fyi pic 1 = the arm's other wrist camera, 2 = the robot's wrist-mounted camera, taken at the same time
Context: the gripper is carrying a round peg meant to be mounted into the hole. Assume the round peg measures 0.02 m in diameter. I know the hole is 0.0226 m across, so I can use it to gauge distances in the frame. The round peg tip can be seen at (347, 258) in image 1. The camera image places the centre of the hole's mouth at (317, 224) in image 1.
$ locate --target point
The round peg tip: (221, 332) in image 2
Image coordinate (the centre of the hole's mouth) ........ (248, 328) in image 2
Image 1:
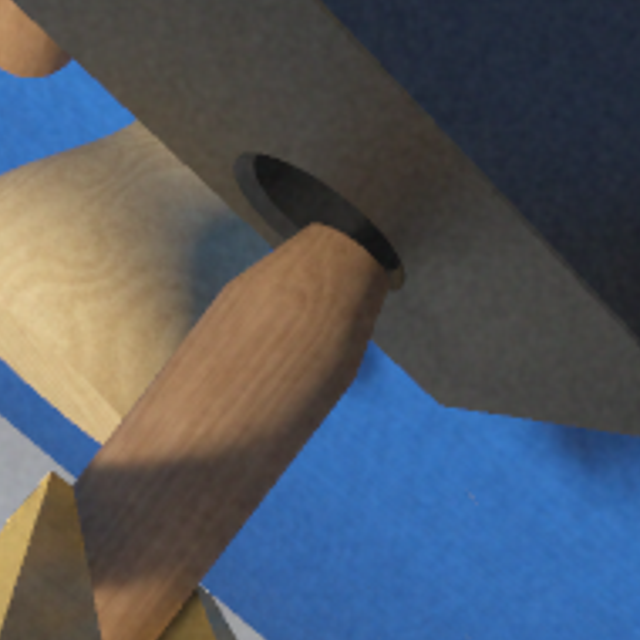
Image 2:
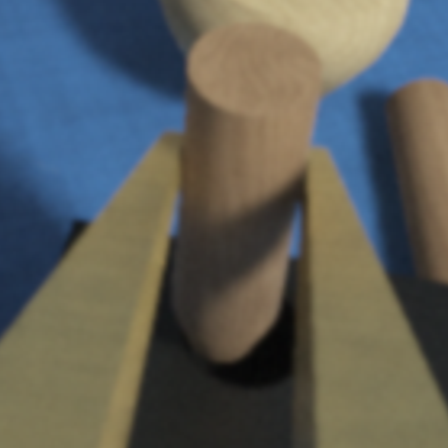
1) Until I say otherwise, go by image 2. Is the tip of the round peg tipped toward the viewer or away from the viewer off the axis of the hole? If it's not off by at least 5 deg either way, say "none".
none

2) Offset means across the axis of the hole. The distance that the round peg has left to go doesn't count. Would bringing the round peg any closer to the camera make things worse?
Yes

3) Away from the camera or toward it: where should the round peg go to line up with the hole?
Away from it
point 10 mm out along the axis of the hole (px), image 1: (269, 288)
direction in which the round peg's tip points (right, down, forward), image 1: [0.61, -0.79, 0.01]
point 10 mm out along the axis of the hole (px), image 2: (252, 299)
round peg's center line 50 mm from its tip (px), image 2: (243, 162)
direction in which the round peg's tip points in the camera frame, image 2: [-0.12, 0.72, 0.69]
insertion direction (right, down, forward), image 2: [-0.11, 0.72, 0.69]
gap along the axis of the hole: 1.2 mm
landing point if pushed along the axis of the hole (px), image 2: (220, 335)
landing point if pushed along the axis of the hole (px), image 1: (353, 250)
